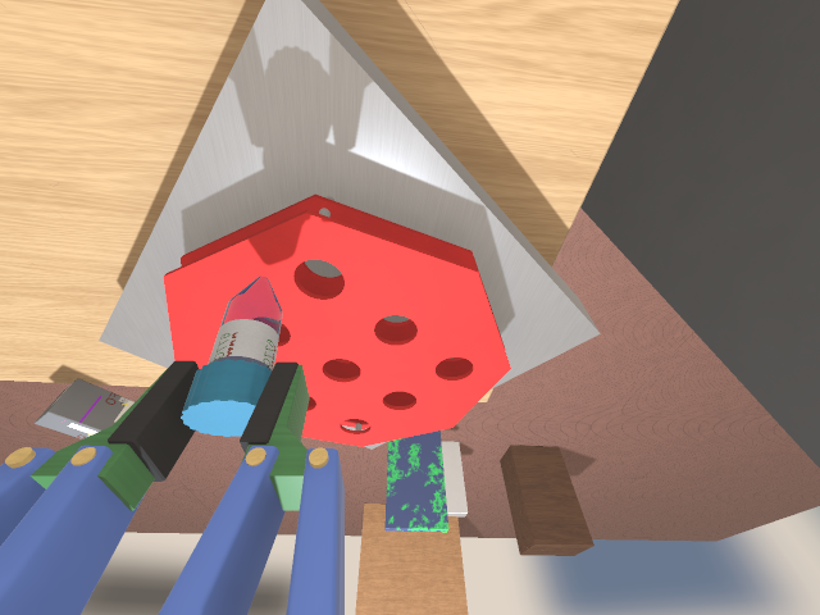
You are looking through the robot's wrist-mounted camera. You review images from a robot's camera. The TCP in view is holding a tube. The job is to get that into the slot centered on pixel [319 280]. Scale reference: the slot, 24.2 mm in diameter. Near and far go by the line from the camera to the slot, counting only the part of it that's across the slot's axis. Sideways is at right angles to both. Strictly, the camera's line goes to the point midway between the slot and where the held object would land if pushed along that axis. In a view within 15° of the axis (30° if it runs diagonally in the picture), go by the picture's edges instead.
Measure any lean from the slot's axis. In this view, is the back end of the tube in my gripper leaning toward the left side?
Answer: No
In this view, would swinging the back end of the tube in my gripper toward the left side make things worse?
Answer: No
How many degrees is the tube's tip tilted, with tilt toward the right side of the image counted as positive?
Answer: -9.0°
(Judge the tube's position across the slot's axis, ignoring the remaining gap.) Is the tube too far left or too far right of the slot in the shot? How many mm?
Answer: Left, 22.7 mm
